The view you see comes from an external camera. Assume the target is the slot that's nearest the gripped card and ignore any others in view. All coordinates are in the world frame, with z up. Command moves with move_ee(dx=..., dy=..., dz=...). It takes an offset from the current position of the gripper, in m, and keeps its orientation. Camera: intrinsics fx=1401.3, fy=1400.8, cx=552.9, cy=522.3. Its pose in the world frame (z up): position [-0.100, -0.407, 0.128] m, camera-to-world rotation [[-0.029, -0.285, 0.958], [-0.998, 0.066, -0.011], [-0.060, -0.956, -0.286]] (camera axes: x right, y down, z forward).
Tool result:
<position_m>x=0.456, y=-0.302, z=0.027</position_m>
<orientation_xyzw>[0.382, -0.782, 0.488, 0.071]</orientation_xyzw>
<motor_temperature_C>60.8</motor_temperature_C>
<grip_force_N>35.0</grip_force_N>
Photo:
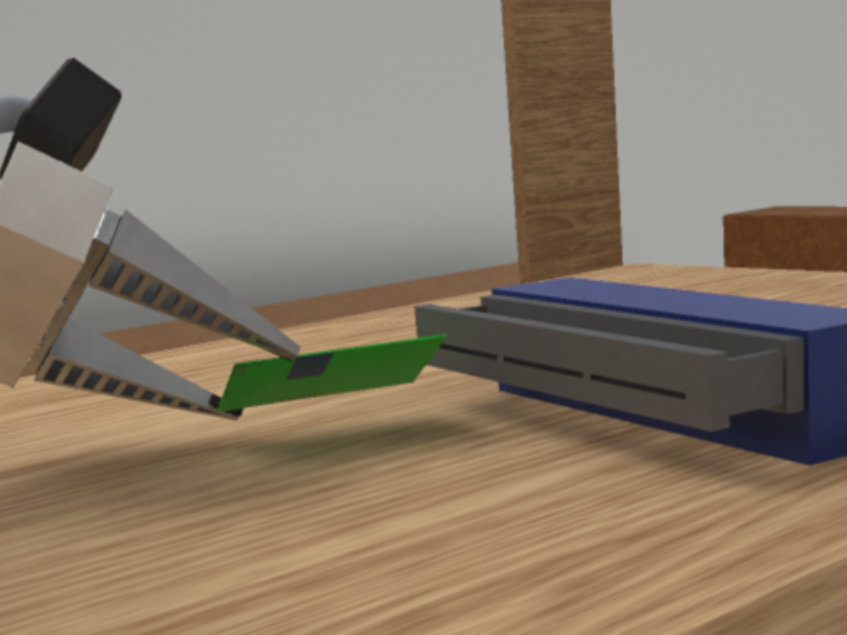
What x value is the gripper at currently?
0.456 m
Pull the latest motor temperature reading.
60.8 C
